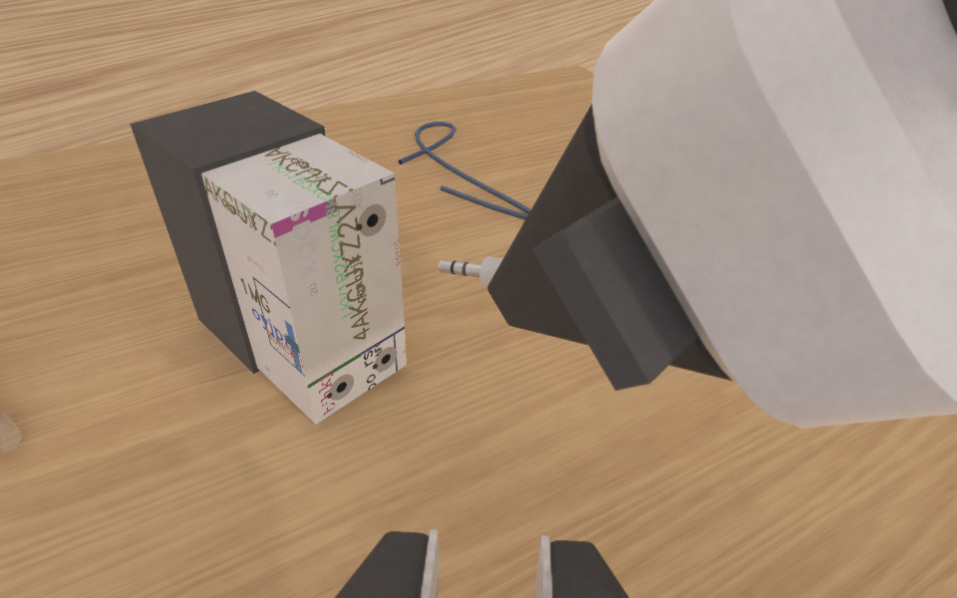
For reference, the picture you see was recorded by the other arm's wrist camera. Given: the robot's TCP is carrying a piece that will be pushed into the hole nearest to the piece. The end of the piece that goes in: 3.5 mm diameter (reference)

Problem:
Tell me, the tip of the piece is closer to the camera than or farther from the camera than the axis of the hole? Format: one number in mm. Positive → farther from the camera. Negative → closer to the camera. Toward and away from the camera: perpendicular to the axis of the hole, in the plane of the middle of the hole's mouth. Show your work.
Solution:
Leading end at (440, 265), hole at (372, 220)
Gap along the axis ≈ 28.0 mm
Pushed straight in, it lands at (373, 224)
Its miss has a component of 2.4 px farther from the camera
Scale that way ≈ 2.49 px/mm
Offset = 2.4 / 2.49 = 1.0 mm
Answer: 1.0
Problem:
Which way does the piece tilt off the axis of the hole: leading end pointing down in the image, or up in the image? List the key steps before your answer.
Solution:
Leading end at (440, 265)
10 mm back along its center line: (473, 269)
If it were straight, that would be at (467, 282)
The difference has a component of 13.9 px up in the image
At about 3.95 px/mm, that's 13.9 / 3.95 = 3.5 mm
Its rear end leans asin(3.5 / 10) = 20° that way, so its leading end points down in the image
Answer: Down
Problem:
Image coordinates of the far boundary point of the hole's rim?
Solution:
(376, 223)
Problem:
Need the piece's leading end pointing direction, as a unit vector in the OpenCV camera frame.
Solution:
[-0.87, -0.13, 0.48]
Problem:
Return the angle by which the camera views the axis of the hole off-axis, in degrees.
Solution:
46°
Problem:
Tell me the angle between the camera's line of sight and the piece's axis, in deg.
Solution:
58°
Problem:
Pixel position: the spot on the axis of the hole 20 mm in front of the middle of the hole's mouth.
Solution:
(419, 249)
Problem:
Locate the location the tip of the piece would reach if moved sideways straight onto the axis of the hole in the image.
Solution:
(439, 261)
